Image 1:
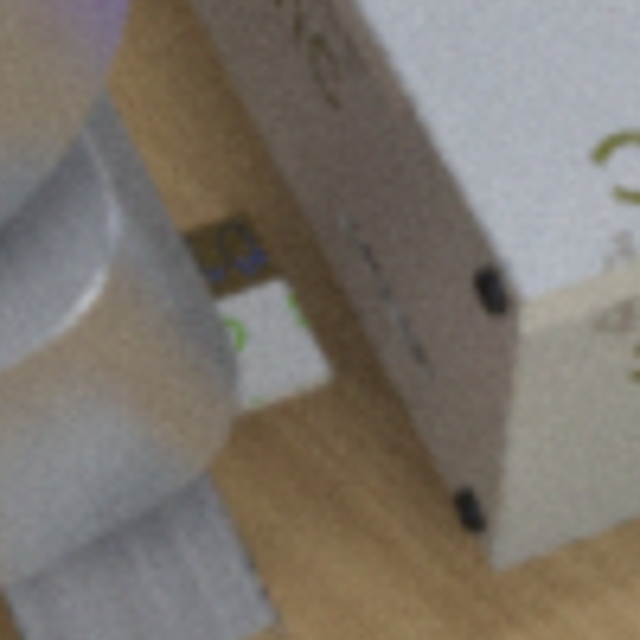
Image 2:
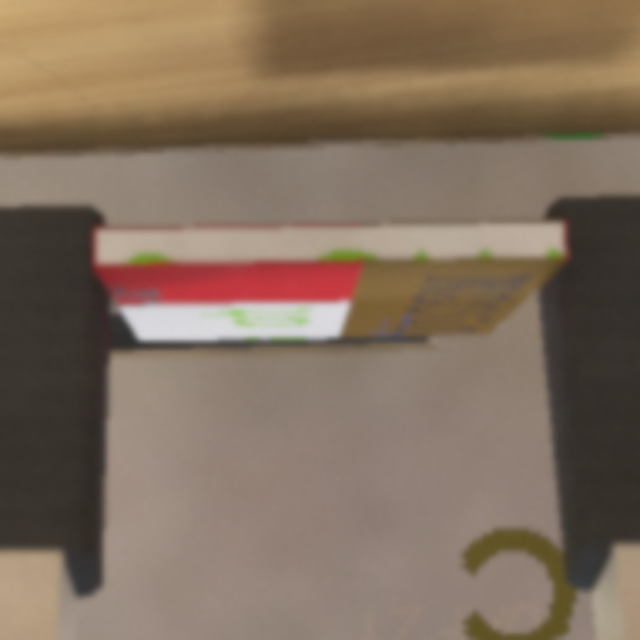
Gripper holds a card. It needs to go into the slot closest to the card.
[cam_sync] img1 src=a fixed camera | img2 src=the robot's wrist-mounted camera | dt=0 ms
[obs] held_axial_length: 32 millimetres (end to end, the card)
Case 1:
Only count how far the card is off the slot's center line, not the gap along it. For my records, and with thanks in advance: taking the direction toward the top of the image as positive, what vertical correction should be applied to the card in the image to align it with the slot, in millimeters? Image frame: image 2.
+1.1 mm
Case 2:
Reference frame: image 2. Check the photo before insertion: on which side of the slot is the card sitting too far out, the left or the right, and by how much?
The right, 3.5 mm
